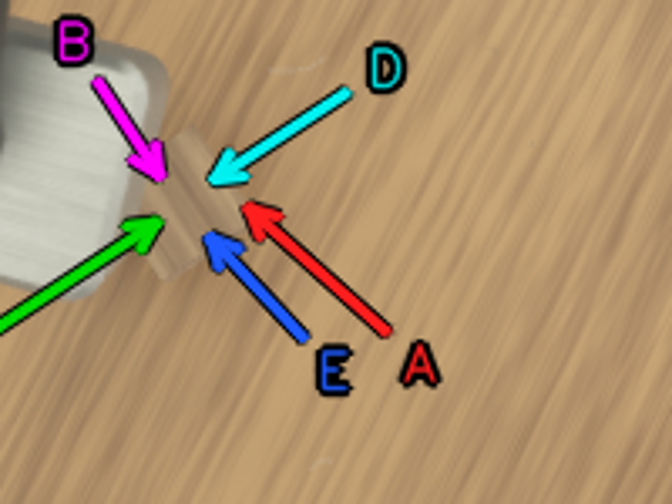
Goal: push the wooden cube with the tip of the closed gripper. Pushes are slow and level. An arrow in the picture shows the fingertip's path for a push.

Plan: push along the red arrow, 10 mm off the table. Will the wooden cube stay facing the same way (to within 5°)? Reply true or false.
false
